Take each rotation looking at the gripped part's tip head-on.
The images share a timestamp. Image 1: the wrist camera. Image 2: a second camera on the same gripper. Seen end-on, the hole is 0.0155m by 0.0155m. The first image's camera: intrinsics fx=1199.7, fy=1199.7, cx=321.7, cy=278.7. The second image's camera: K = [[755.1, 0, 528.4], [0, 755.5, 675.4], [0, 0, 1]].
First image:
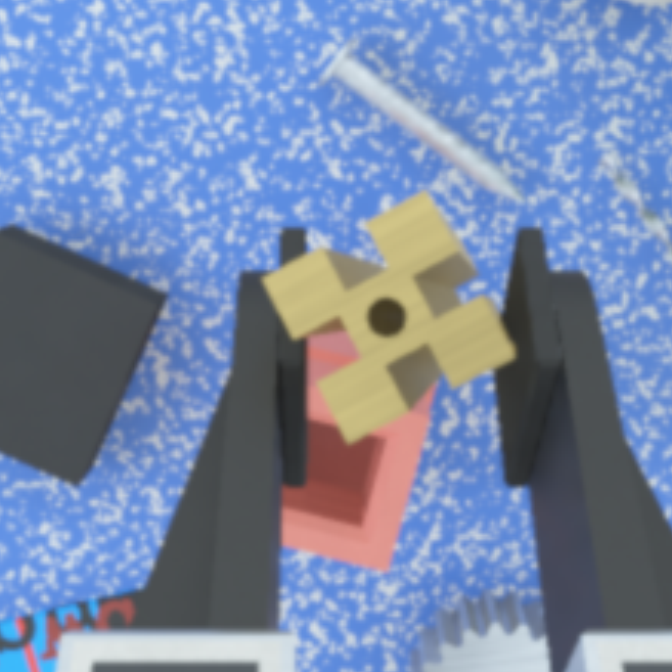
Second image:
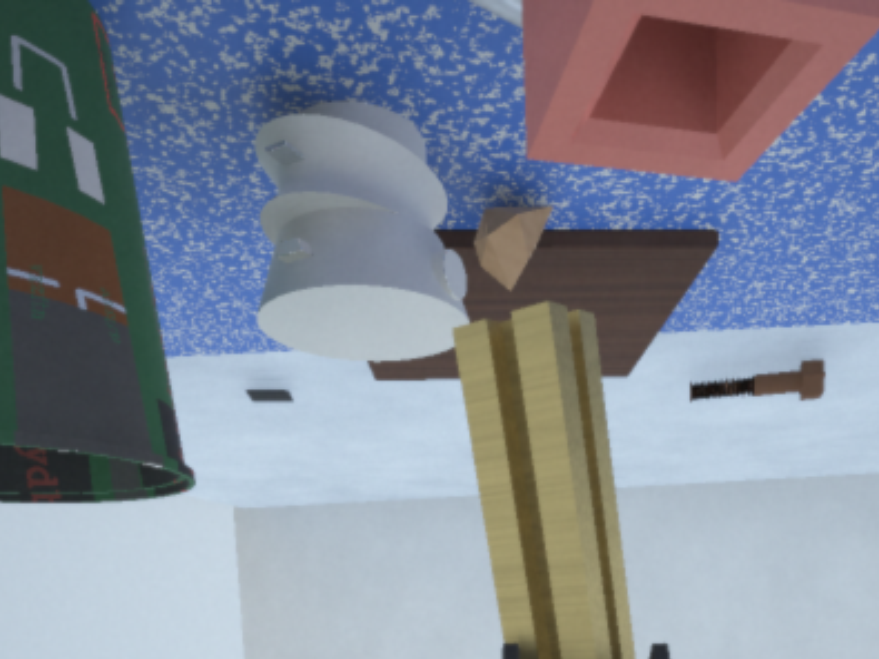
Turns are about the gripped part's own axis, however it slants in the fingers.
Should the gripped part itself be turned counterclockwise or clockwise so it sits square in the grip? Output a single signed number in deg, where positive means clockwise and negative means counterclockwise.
-28
